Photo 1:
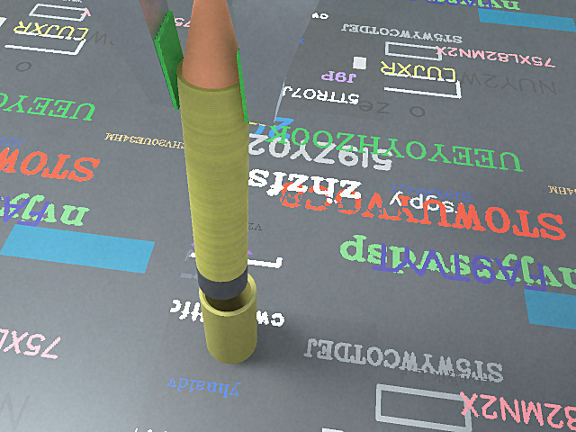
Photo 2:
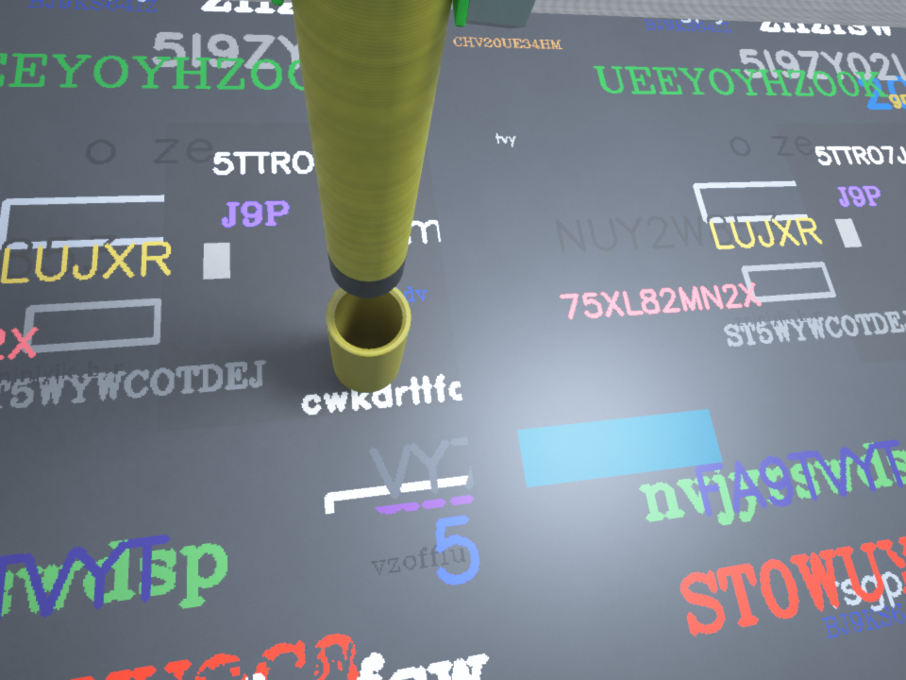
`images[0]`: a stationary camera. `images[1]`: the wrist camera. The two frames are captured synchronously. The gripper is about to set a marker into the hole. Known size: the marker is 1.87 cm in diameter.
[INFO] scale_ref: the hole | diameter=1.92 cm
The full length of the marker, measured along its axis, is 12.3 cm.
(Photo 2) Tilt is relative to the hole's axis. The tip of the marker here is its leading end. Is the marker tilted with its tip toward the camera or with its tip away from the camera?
It's tilted 2.9° with its tip away from the camera.
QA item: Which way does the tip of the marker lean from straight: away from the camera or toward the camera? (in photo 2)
The tip leans 2.9° away from the camera.
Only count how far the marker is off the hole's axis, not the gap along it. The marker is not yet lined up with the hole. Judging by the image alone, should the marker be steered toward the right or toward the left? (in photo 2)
Toward the right
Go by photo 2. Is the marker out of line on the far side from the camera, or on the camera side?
On the far side from the camera, 6.9 mm.
